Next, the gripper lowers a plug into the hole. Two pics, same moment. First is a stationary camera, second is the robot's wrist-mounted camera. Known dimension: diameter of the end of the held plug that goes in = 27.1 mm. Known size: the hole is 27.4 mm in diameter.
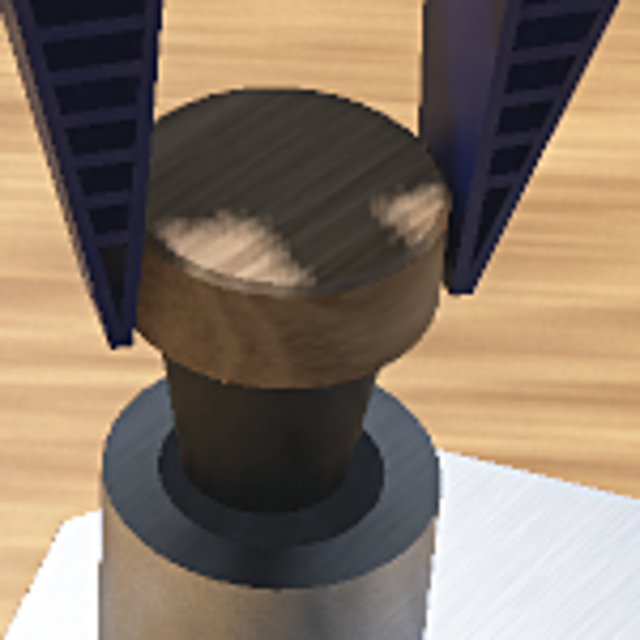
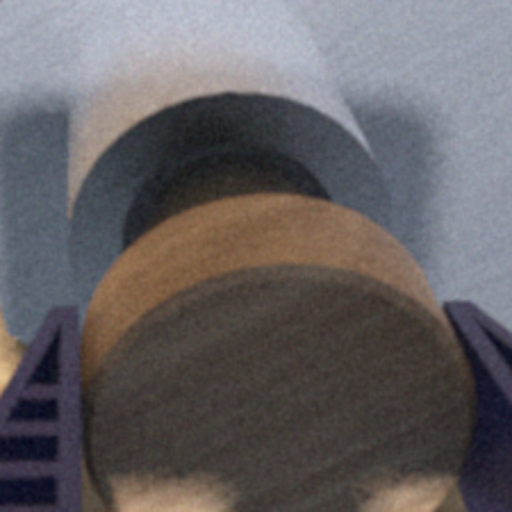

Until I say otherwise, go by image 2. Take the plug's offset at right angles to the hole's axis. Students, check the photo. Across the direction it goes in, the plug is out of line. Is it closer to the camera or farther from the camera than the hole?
Closer
